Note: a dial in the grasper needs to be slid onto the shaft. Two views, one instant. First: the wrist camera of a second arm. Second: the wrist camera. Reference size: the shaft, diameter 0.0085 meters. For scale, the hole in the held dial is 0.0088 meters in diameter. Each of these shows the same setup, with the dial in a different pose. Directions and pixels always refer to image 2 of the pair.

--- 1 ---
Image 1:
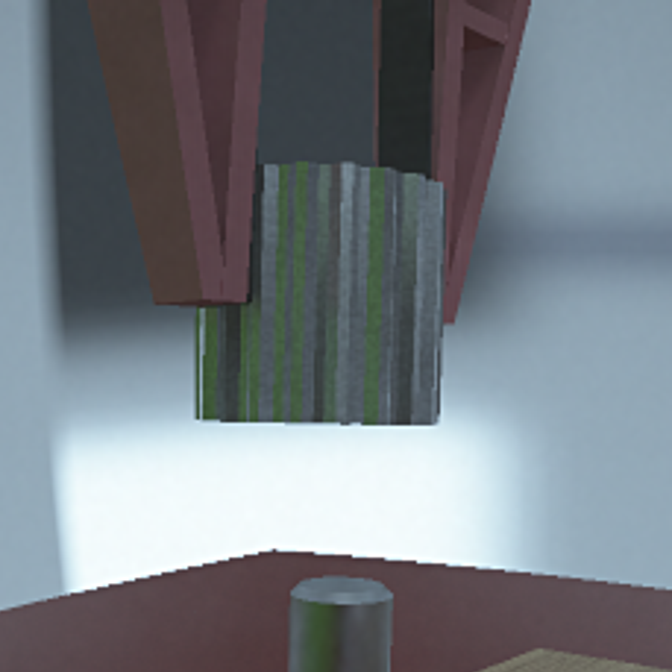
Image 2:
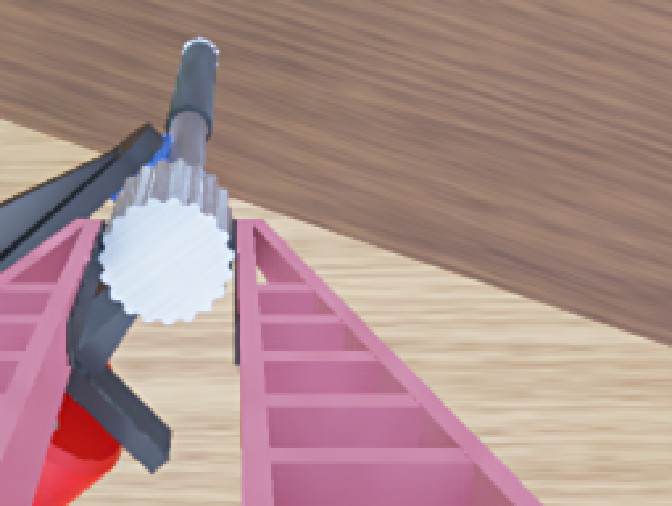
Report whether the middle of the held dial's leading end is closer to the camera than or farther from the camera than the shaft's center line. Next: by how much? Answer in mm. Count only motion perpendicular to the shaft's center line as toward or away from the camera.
closer, 3.5 mm
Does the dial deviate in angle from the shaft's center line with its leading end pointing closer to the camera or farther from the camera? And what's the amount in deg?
0°
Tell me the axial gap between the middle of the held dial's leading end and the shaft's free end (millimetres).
13.4 mm

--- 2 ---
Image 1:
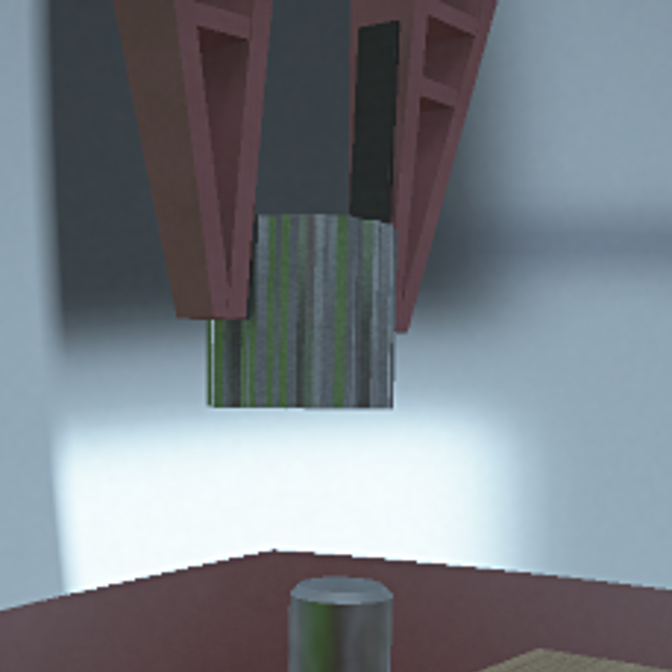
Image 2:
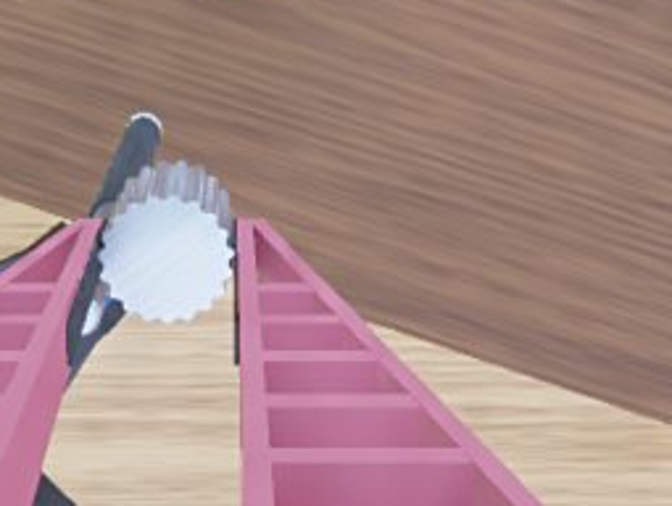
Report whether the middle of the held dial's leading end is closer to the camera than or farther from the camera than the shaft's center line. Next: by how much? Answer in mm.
closer, 27.9 mm
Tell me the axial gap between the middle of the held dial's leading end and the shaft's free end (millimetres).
14.0 mm

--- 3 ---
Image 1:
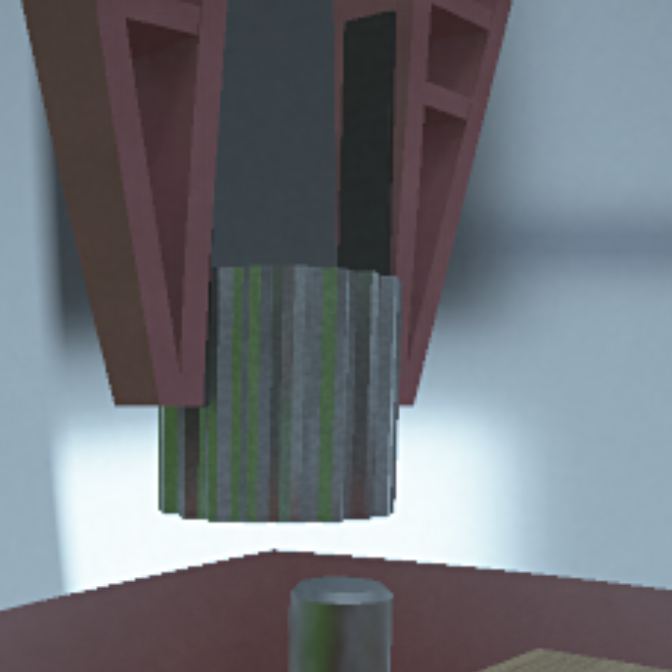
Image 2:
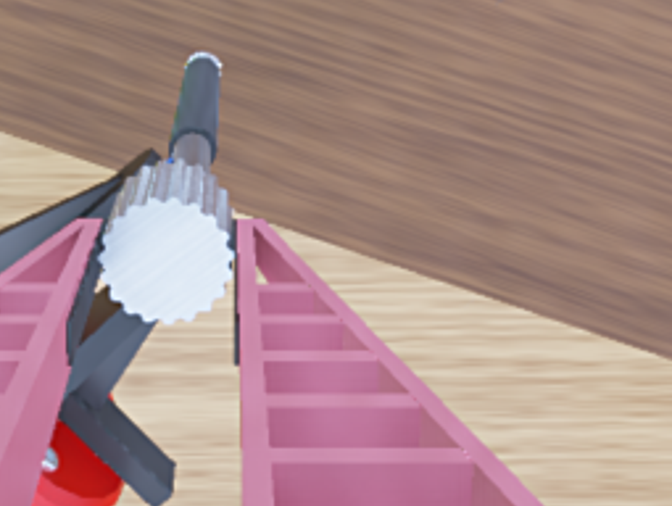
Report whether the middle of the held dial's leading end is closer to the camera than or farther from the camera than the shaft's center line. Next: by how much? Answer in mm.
closer, 6.6 mm
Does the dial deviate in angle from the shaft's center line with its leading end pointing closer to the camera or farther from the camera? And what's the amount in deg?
0°
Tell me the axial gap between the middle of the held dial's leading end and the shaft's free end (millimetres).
5.7 mm

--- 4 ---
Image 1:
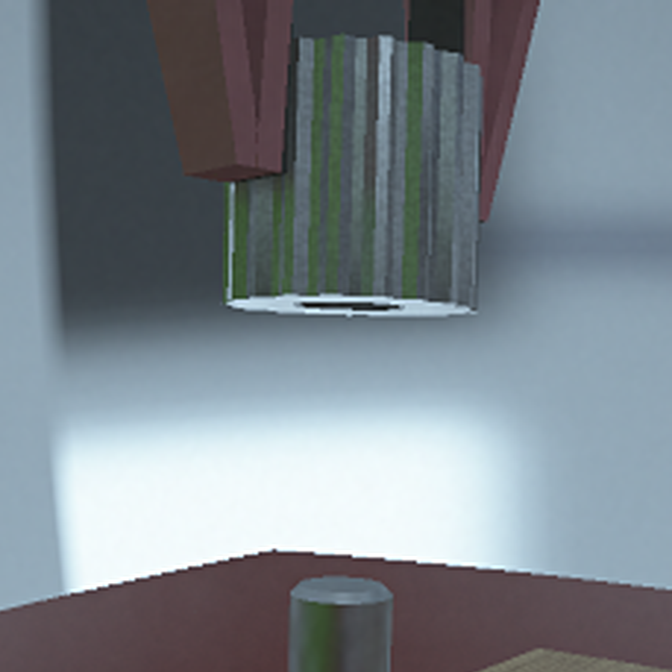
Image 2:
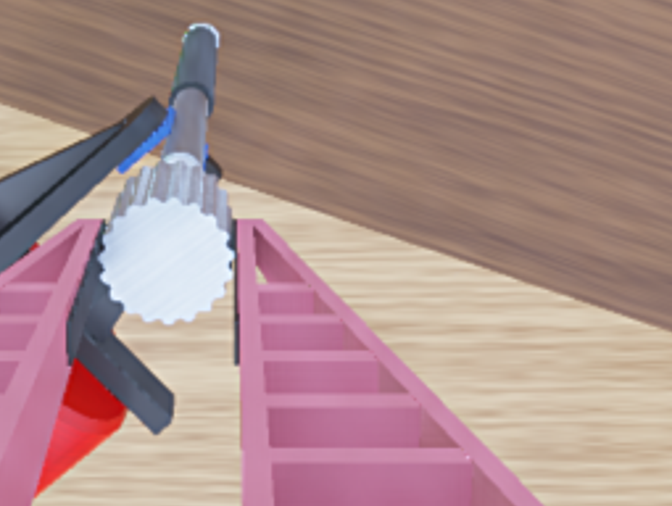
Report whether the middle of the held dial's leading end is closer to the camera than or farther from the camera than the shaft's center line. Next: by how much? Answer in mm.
0.0 mm
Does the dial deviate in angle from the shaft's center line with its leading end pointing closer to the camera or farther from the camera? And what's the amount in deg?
0°
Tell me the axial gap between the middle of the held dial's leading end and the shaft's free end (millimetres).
22.7 mm

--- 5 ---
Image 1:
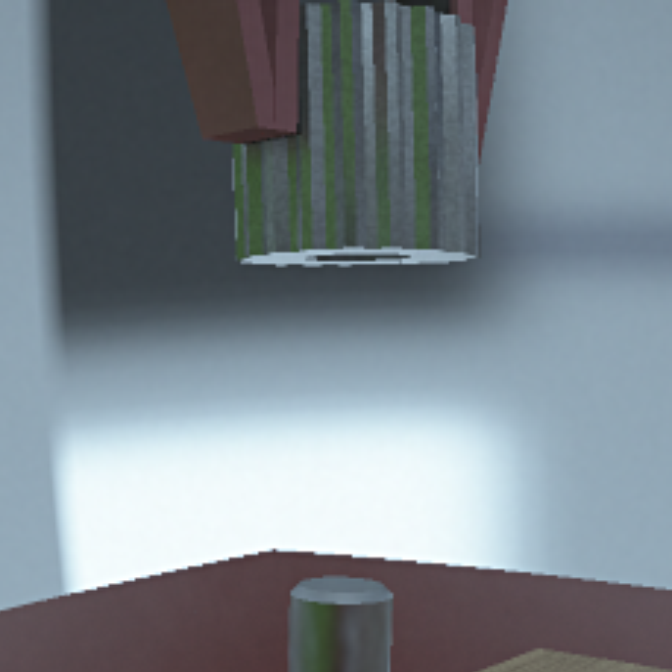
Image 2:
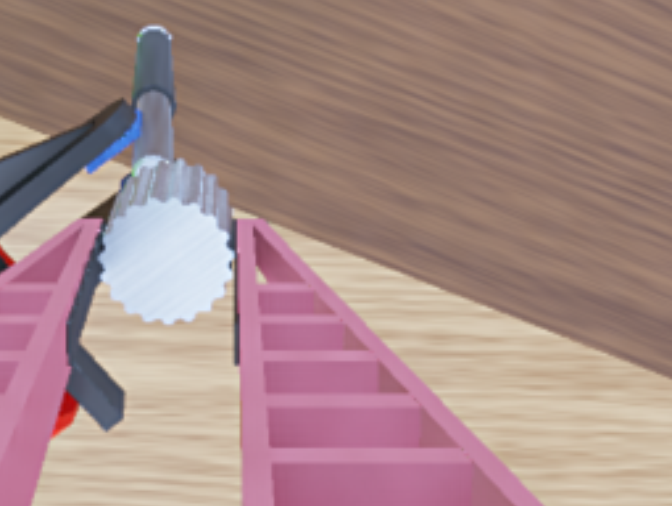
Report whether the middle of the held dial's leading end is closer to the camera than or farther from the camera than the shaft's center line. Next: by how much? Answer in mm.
closer, 2.0 mm
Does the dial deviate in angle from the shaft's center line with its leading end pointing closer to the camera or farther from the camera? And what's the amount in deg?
0°
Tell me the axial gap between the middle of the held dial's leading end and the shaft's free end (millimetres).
27.2 mm
